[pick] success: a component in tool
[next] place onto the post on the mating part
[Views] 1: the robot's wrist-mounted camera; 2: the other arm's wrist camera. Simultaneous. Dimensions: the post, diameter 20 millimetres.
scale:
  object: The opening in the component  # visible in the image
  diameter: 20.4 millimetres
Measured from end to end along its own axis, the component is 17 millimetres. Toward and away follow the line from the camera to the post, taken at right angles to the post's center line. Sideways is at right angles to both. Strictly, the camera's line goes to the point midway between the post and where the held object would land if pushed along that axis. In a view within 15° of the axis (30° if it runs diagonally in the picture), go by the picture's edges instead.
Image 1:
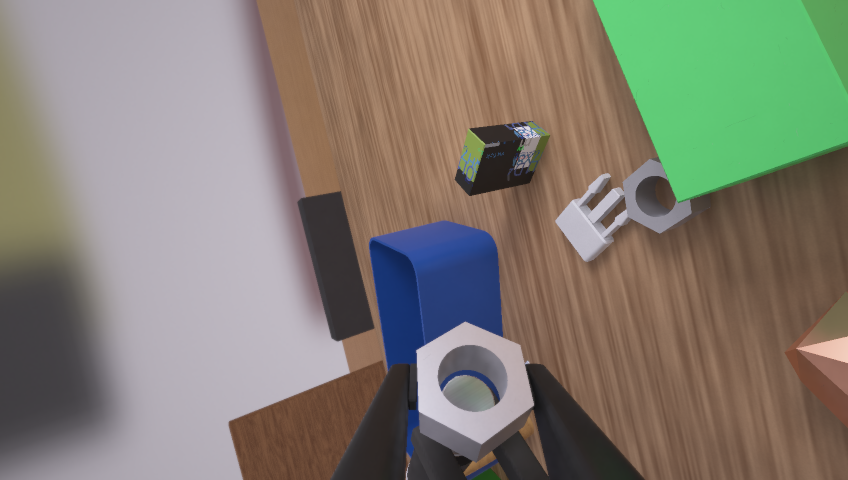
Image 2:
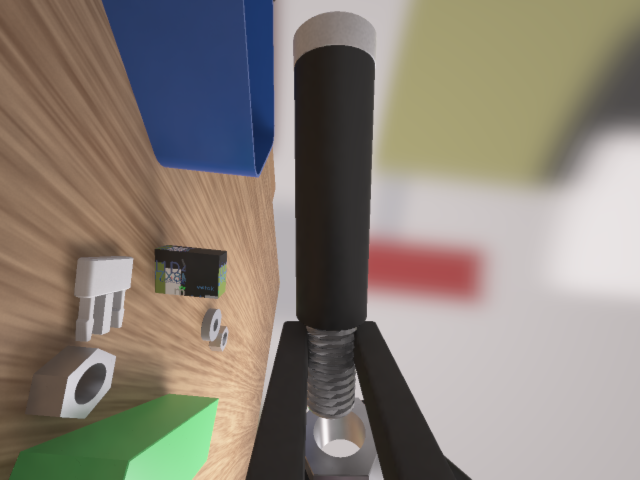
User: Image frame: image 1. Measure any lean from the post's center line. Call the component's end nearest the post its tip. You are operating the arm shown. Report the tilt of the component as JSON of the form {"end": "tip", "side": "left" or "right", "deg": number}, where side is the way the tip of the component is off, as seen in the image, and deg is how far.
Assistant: {"end": "tip", "side": "right", "deg": 7}
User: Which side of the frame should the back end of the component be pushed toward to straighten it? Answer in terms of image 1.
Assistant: Right
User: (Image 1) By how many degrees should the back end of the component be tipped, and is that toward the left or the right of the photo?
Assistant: 7°, toward the right.
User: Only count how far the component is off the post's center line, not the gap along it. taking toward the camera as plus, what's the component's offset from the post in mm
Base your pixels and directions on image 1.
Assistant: +4 mm
